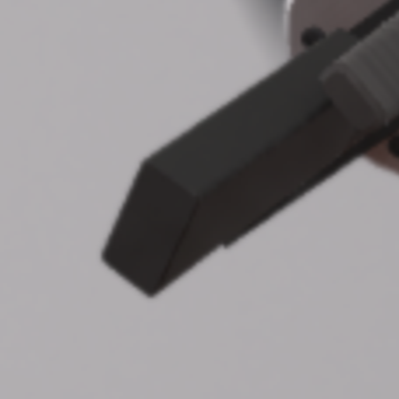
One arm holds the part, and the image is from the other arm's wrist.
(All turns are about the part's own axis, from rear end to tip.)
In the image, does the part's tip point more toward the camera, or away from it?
toward
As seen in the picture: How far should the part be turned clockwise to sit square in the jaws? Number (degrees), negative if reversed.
21.6
